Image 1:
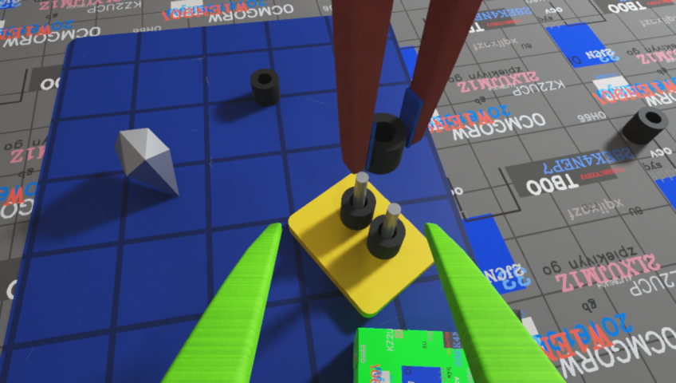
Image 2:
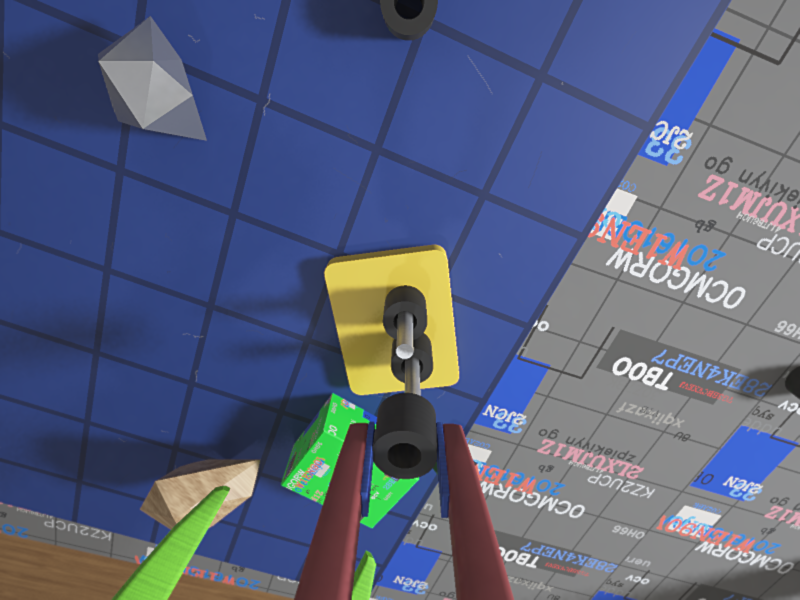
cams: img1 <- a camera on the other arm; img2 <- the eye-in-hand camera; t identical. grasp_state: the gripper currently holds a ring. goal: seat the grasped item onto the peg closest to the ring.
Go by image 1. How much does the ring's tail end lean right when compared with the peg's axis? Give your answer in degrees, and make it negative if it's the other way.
-0.7
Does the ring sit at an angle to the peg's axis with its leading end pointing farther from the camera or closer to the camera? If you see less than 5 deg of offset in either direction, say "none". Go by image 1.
none
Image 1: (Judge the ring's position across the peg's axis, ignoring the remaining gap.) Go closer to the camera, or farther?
Farther.
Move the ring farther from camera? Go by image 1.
Yes
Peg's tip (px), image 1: (362, 177)
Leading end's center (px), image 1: (379, 155)
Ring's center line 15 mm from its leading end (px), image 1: (382, 136)
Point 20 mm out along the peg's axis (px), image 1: (365, 155)
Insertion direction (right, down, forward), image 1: [-0.03, 0.51, 0.86]
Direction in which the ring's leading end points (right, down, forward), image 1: [-0.01, 0.48, 0.88]
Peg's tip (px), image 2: (404, 351)
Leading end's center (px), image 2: (406, 415)
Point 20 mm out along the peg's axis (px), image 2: (404, 380)
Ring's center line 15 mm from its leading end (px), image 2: (404, 447)
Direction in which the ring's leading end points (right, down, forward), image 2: [0.05, -0.44, 0.90]
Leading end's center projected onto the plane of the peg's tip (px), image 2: (406, 369)
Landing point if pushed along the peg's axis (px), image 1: (372, 188)
